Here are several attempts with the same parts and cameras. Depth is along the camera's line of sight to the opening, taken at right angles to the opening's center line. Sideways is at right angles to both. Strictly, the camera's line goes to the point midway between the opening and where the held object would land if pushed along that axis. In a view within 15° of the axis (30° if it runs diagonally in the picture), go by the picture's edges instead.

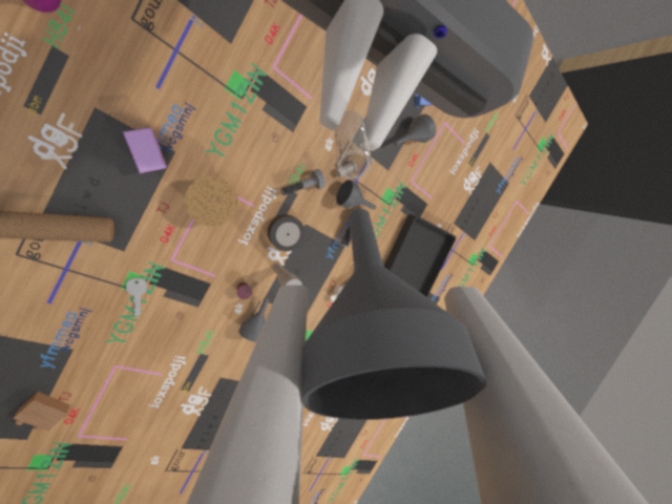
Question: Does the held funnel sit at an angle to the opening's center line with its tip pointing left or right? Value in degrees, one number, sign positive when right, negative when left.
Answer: -2
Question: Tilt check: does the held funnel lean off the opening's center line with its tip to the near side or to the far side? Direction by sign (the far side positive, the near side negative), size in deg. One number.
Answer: 0
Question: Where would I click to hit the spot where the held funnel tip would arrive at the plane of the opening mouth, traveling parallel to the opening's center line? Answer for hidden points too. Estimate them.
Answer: (353,170)

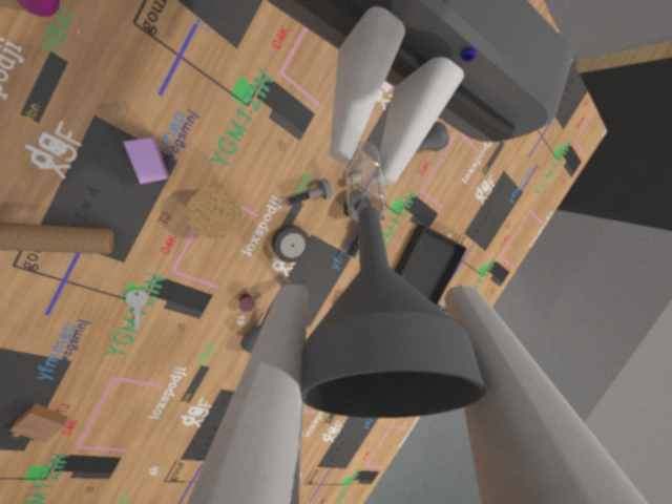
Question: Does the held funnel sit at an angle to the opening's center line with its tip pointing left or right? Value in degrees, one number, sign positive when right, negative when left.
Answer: 0
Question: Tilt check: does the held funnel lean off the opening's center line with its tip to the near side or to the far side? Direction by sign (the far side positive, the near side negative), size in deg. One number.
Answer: 0
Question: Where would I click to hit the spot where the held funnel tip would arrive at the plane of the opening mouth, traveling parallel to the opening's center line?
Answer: (367,209)

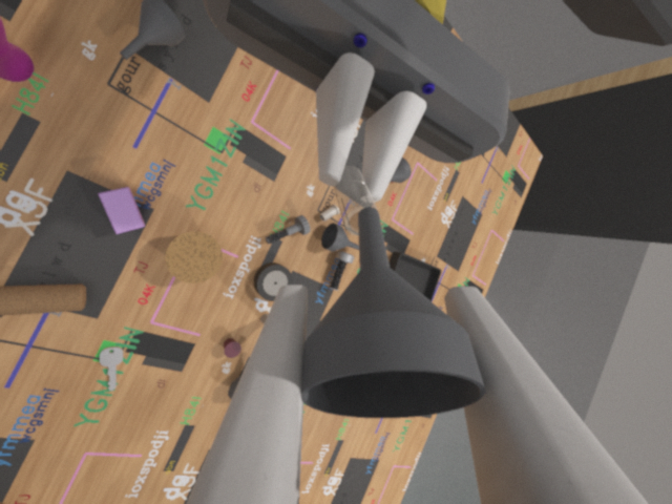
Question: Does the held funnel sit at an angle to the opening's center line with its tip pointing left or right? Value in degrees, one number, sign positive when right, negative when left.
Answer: 10
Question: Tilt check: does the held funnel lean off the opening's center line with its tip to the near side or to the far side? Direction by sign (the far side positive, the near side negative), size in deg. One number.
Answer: -5
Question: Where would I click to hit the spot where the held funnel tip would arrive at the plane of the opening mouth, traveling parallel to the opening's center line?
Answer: (364,203)

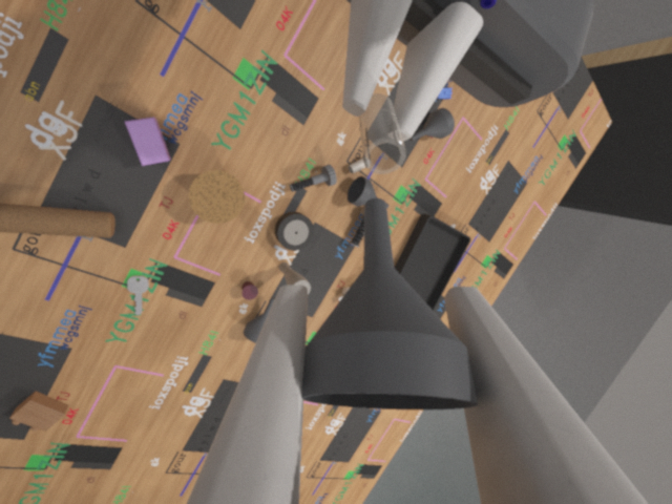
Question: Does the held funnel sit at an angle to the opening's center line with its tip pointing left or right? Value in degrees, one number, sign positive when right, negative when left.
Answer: 4
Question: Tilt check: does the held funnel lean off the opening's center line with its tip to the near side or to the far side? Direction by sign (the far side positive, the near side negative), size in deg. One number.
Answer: -8
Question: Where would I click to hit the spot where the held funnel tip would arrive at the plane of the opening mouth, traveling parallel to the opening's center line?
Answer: (372,181)

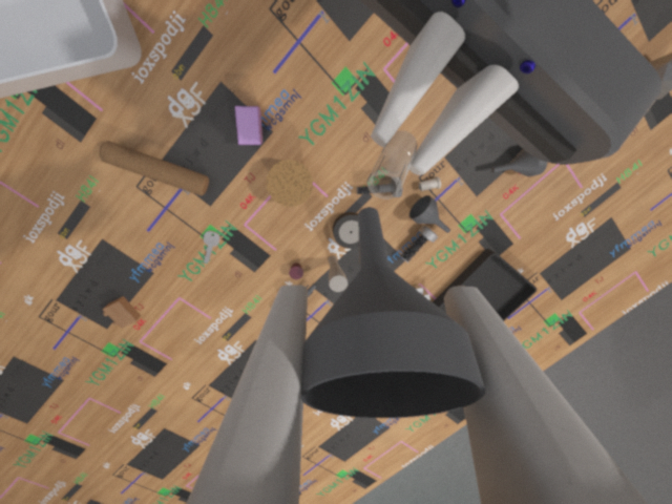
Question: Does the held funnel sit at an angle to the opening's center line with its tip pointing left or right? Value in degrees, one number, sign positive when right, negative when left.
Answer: -21
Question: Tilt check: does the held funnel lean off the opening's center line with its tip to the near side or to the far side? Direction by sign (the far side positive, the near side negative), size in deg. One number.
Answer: 5
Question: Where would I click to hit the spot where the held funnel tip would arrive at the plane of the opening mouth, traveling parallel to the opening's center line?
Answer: (385,176)

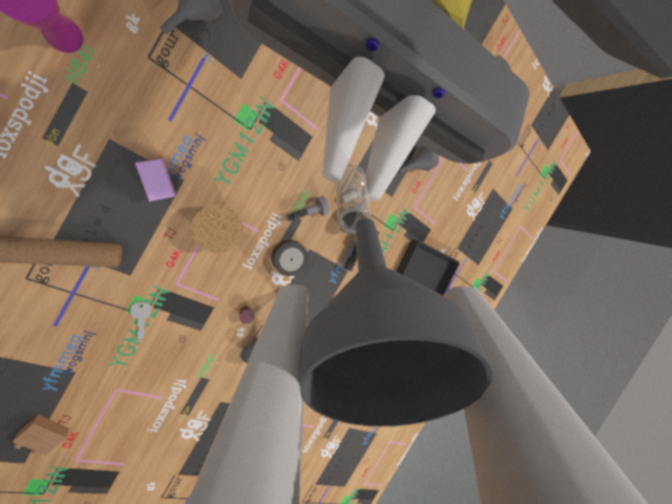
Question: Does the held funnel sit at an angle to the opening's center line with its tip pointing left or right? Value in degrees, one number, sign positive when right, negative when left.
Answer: -1
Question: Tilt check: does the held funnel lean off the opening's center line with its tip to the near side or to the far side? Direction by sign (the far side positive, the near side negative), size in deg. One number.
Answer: 6
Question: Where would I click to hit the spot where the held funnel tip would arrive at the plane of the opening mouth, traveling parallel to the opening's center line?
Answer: (362,201)

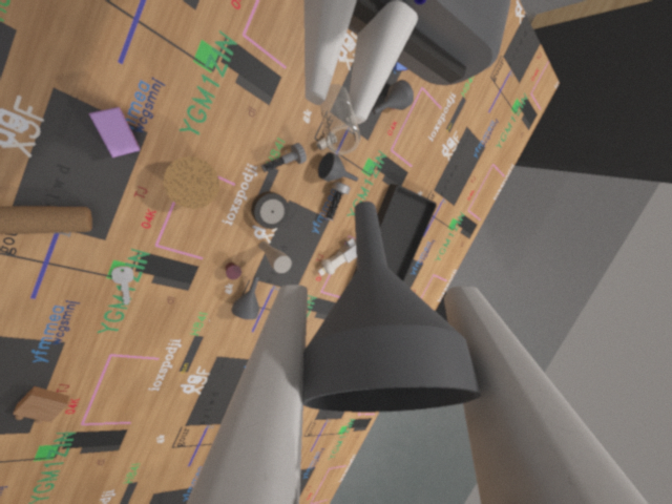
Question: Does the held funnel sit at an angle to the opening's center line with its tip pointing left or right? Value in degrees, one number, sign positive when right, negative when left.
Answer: 5
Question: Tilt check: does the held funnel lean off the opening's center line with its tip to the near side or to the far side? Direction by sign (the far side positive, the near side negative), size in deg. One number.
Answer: 0
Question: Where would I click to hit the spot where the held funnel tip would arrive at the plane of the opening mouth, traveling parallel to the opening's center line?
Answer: (348,141)

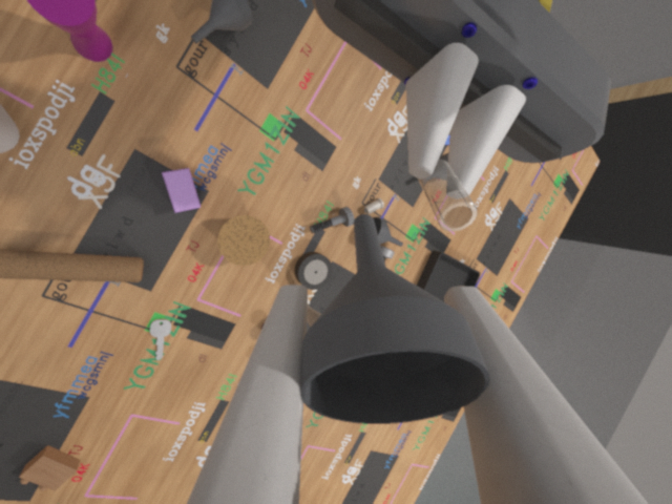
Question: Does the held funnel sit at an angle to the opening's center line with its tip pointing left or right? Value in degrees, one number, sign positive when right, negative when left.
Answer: 0
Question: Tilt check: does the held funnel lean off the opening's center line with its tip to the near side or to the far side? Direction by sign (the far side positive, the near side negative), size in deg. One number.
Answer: 0
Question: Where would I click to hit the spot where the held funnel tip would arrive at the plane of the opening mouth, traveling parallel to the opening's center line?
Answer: (361,212)
